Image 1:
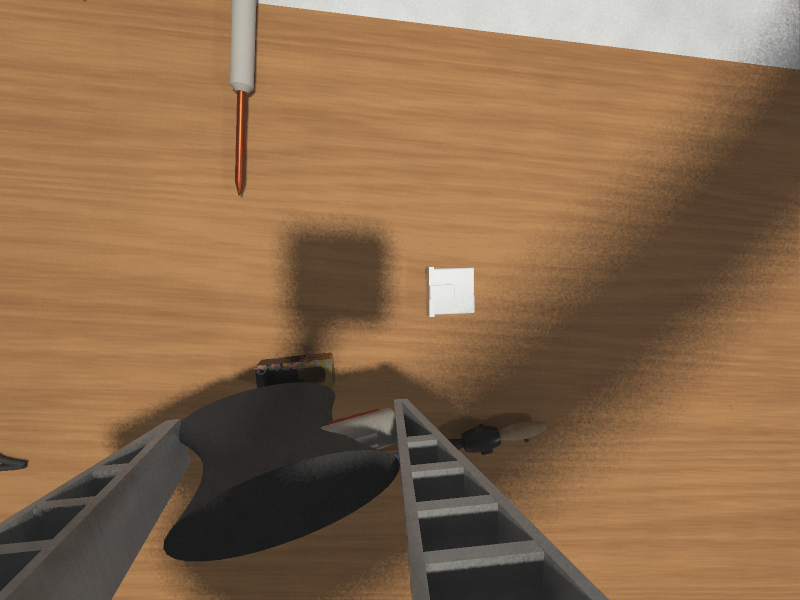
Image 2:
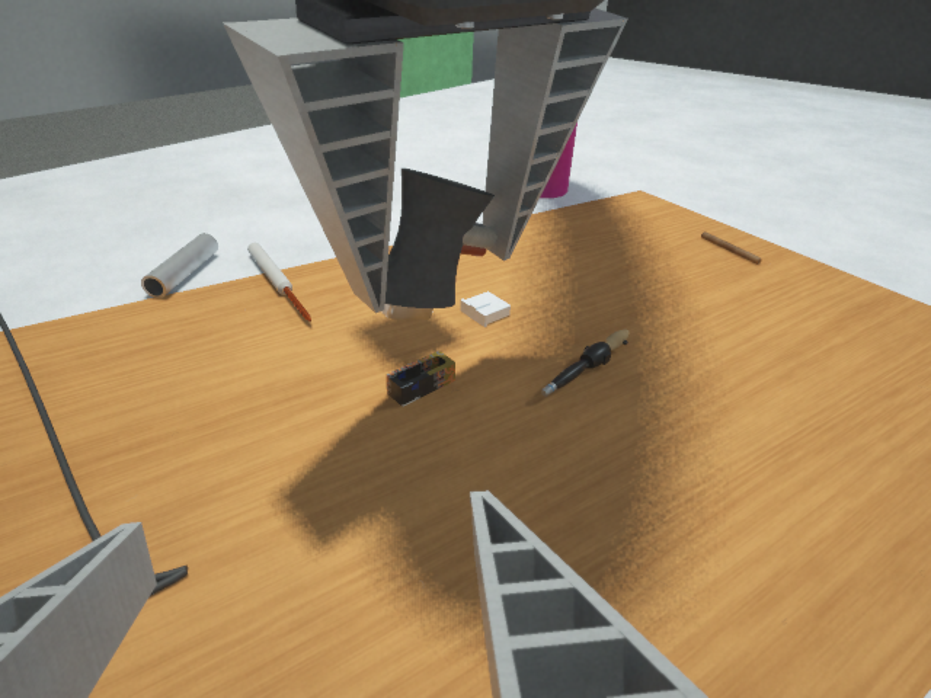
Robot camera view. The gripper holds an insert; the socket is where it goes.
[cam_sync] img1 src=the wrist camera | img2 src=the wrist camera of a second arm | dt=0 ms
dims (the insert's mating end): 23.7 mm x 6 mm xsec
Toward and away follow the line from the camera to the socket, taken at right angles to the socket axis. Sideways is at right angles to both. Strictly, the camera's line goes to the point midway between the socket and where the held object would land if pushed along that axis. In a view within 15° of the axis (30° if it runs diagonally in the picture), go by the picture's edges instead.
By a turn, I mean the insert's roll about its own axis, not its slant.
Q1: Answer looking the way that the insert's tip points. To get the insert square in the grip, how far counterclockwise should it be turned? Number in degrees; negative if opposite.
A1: 1
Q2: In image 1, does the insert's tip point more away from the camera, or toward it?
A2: away
